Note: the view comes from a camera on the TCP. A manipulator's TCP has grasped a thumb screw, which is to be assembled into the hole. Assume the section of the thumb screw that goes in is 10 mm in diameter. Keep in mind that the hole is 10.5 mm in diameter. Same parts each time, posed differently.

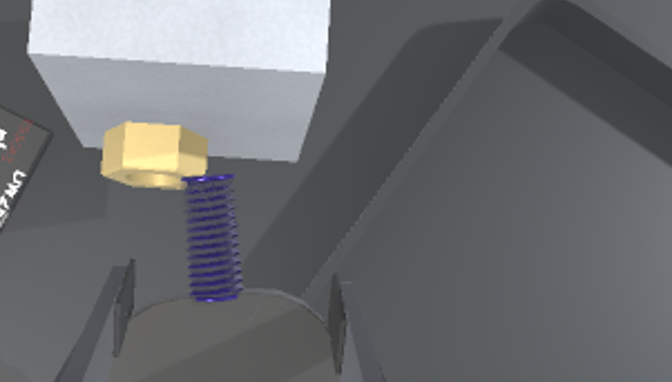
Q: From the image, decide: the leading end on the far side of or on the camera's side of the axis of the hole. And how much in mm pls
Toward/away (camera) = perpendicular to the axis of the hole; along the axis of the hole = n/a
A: Camera's side, 14.6 mm

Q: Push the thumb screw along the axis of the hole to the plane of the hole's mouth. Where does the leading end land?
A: [208, 167]

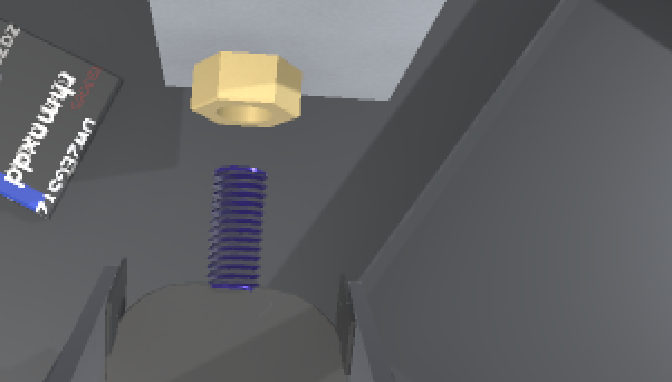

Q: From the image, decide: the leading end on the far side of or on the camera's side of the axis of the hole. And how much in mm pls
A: 0.0 mm

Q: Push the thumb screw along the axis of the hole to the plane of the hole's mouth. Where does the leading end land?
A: [244, 114]

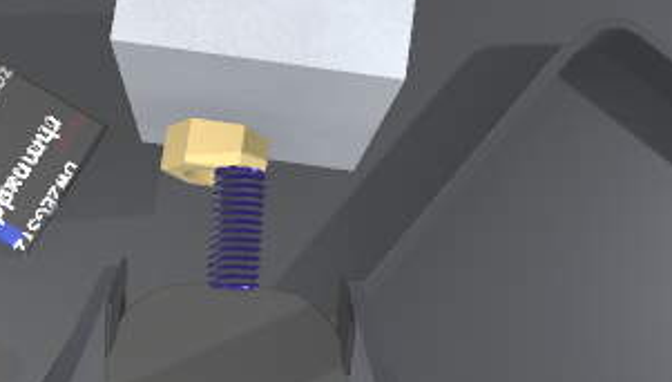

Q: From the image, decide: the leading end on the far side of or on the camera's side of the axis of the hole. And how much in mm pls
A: Camera's side, 10.0 mm

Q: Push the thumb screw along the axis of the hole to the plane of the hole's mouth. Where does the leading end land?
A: [241, 169]

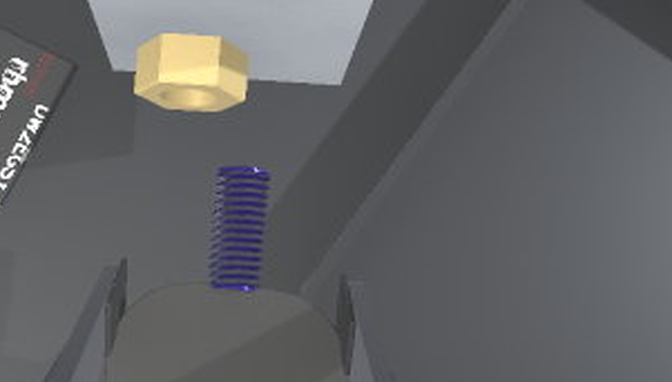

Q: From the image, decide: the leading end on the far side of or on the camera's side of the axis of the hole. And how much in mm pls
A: Far side, 4.0 mm

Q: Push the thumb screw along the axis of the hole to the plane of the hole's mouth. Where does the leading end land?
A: [248, 108]
